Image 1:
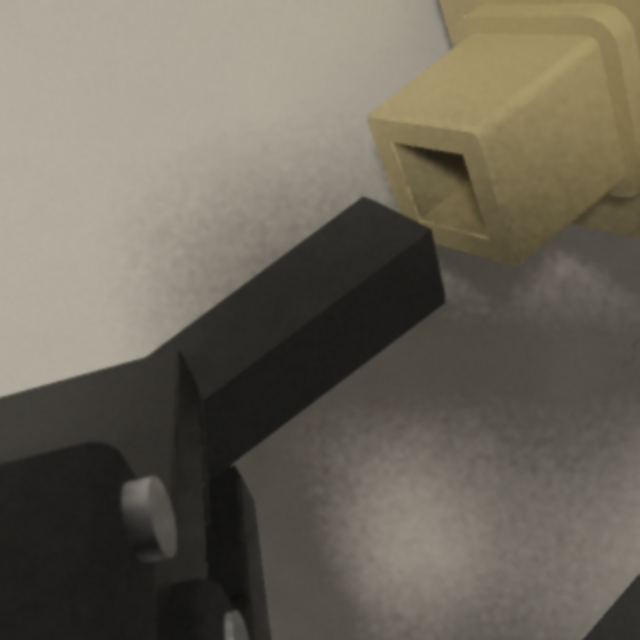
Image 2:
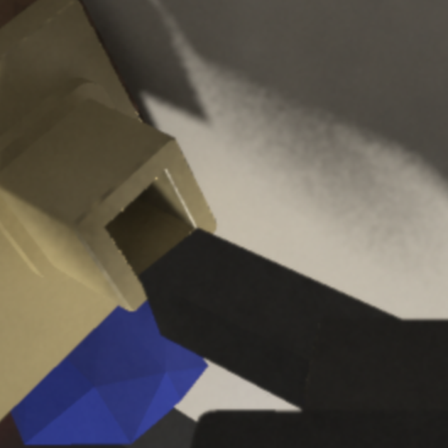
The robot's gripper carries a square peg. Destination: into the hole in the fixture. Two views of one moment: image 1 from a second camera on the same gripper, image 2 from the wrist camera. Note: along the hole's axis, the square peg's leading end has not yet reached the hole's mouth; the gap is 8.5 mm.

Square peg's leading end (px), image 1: (409, 245)
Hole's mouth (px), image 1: (439, 190)
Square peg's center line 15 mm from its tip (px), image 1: (291, 333)
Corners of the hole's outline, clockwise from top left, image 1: (392, 143), (462, 155), (487, 238), (419, 220)
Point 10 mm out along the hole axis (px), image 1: (368, 246)
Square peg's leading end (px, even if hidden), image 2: (175, 279)
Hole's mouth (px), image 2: (153, 227)
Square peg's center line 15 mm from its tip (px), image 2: (273, 327)
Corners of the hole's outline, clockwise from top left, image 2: (105, 226), (166, 170), (195, 227), (140, 281)
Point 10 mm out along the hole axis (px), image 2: (210, 257)
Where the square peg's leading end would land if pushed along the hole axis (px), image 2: (127, 253)
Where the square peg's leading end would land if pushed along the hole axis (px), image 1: (470, 196)
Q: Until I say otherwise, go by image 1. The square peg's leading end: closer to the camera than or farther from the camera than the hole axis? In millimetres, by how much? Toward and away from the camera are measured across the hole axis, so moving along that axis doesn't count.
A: 3.8 mm closer
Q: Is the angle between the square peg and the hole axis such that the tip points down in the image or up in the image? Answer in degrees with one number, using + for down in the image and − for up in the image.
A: 2
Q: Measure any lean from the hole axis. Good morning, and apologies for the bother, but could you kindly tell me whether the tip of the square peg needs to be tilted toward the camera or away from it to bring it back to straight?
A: Away
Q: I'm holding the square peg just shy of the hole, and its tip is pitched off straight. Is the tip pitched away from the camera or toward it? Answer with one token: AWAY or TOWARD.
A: TOWARD
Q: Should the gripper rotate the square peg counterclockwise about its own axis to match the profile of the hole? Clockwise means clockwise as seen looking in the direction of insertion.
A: Yes
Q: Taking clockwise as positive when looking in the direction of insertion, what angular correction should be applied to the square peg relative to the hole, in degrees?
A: -10°
